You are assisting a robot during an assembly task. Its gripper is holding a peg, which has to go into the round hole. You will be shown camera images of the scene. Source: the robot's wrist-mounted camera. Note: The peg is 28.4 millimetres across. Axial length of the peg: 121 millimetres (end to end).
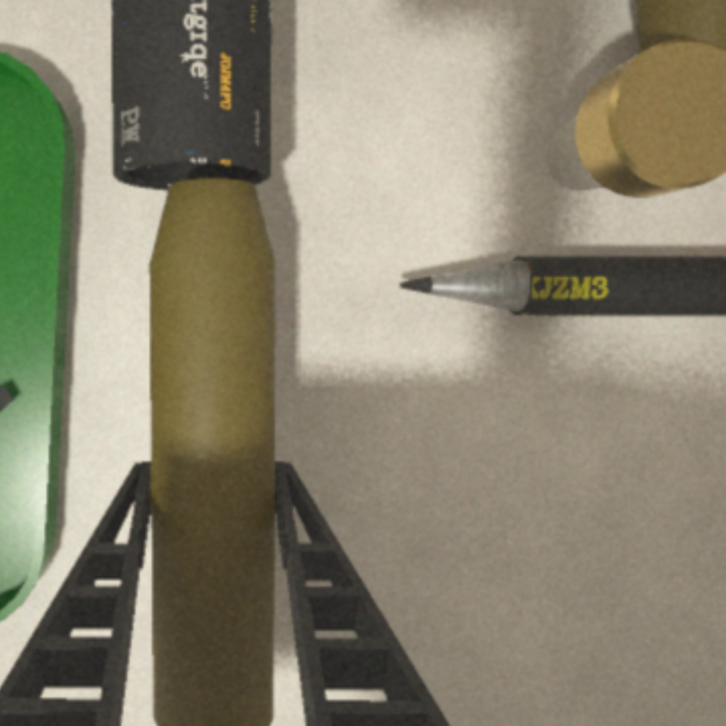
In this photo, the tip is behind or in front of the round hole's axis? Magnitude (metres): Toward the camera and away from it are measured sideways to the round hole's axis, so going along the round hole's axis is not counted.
Can't tell exactly from this view: probably between 0.0030 m in front and 0.0080 m behind. A closer look or another angle would help.
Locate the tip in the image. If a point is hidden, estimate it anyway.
(212, 187)
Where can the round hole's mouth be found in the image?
(192, 178)
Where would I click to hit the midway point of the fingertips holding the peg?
(212, 470)
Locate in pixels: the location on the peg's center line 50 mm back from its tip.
(212, 409)
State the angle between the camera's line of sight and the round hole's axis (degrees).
79 degrees
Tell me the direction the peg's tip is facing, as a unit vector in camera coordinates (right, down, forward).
[0.00, -1.00, -0.06]
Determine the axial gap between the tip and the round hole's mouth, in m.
0.0020 m
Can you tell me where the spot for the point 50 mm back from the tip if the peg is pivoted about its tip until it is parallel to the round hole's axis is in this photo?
(212, 409)
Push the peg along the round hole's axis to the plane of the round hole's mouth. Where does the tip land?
(212, 178)
